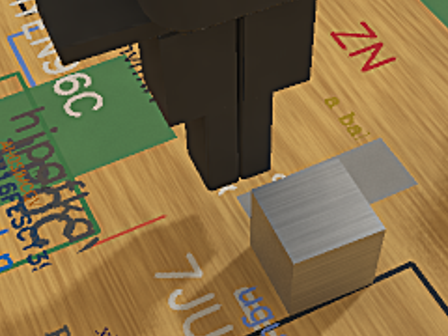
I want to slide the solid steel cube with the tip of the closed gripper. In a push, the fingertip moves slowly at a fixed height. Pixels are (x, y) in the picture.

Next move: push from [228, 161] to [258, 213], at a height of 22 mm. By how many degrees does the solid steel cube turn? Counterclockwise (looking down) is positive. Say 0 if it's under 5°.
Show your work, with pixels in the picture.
In the picture, it goes mostly down.
The center of mass is at [313, 237]. Projected to the push's height, it's at [315, 225].
The push's line passes left of the center of mass.
Pushing down, left of the center of mass, turns it counterclockwise.
Answer: 14
